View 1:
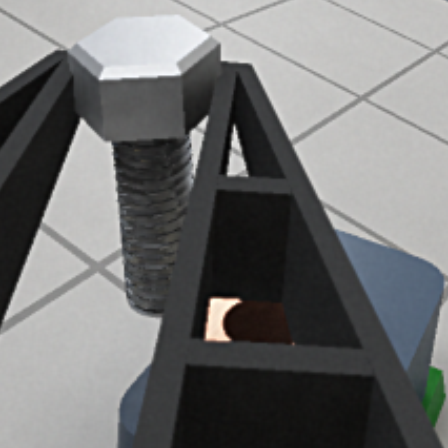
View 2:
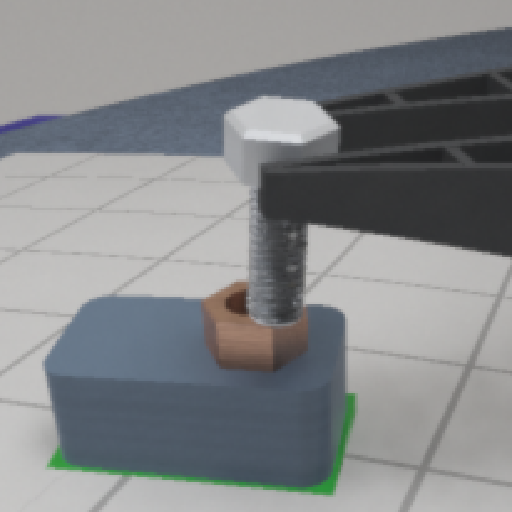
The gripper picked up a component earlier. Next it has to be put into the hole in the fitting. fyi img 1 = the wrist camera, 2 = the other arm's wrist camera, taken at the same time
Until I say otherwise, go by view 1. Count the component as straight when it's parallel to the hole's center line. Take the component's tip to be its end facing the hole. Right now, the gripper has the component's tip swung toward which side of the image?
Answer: Right
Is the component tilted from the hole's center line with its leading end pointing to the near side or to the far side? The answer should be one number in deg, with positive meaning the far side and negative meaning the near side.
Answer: 3
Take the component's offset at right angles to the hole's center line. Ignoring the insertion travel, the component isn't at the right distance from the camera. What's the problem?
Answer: It's too close to the camera.
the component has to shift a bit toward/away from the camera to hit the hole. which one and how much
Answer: away, 0.8 mm
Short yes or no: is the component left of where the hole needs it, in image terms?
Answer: Yes
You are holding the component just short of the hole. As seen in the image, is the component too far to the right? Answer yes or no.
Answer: No
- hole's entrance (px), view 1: [261, 324]
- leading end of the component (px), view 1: [163, 293]
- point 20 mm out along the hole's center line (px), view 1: [275, 197]
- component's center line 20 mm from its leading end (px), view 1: [153, 165]
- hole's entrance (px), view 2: [253, 301]
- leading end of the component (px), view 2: [275, 312]
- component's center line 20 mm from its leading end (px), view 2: [278, 212]
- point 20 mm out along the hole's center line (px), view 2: [246, 204]
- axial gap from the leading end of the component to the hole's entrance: 4.7 mm
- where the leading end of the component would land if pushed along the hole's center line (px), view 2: [276, 335]
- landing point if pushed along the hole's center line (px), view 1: [161, 322]
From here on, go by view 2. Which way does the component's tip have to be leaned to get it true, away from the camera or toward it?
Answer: Toward
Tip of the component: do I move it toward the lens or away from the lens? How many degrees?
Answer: Toward the lens, 6°
